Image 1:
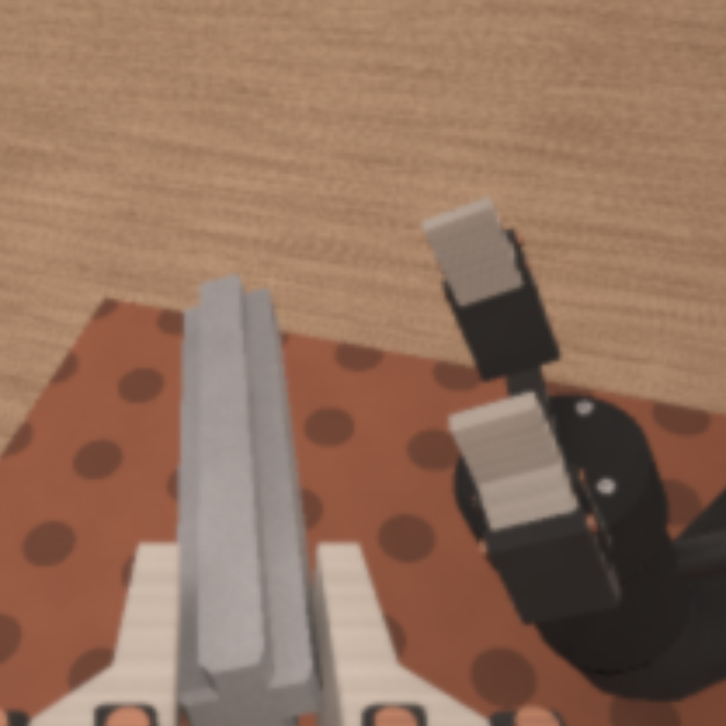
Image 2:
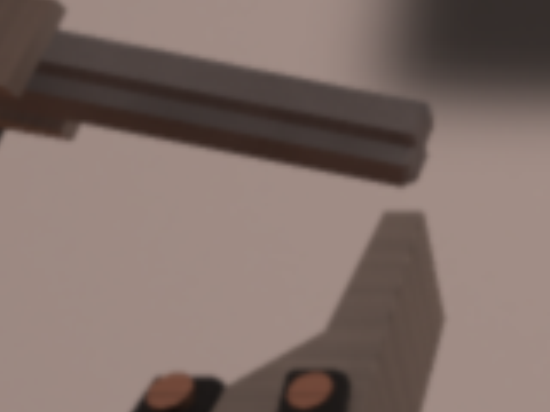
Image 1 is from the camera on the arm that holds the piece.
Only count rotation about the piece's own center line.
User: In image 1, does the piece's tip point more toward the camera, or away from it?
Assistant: Away
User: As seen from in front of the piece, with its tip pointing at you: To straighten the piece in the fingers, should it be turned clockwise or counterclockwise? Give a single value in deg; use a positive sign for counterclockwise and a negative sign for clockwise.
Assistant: 17
